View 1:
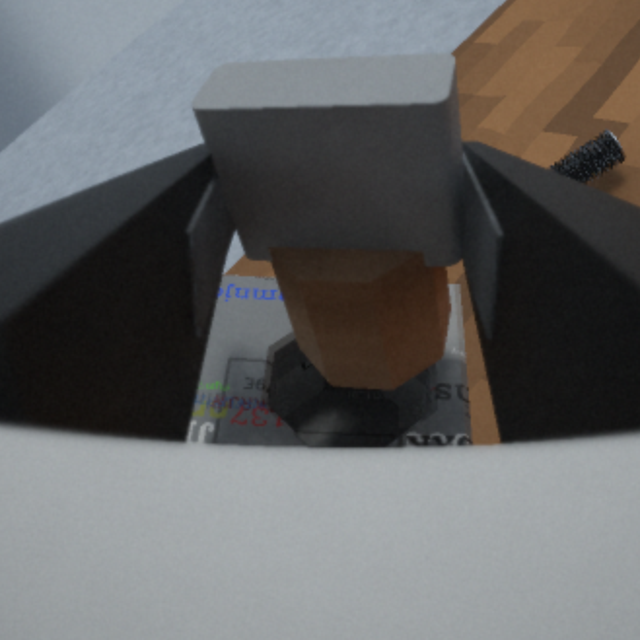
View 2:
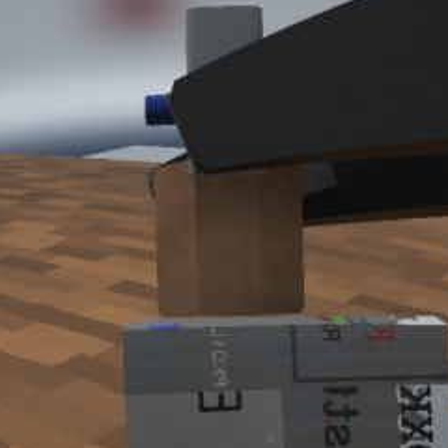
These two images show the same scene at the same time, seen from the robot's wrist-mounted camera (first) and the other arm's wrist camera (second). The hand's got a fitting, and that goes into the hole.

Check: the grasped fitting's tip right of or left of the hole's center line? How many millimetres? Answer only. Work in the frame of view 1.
4.1 mm right

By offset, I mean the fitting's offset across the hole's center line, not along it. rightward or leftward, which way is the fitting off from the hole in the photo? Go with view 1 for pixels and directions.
rightward

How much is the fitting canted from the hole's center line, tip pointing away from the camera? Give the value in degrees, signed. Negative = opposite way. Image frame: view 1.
-1

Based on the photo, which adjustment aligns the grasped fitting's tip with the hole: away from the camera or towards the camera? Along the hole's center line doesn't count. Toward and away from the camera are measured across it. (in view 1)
Towards

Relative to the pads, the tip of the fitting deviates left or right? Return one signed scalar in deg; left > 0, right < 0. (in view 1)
-10
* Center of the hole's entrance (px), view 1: [350, 378]
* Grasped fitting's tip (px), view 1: [376, 333]
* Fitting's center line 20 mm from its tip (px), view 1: [357, 247]
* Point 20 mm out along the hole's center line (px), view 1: [351, 298]
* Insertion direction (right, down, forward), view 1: [-0.02, 0.81, 0.58]
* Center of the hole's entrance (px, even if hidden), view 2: [269, 342]
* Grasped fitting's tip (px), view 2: [232, 314]
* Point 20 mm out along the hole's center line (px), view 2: [263, 227]
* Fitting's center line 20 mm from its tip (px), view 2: [229, 199]
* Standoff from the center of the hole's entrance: 5.6 mm
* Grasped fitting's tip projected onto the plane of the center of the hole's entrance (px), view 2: [233, 346]
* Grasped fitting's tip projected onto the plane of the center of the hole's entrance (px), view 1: [375, 354]

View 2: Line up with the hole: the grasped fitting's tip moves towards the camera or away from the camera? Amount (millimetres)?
3.1 mm towards

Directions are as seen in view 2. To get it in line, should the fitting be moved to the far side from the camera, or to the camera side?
To the camera side, 3.1 mm.

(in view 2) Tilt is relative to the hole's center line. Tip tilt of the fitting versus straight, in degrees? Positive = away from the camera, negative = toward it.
+10°

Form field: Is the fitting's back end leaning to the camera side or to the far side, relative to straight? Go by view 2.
The back end leans 10° to the camera side.

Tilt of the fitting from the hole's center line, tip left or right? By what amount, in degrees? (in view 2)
1° left
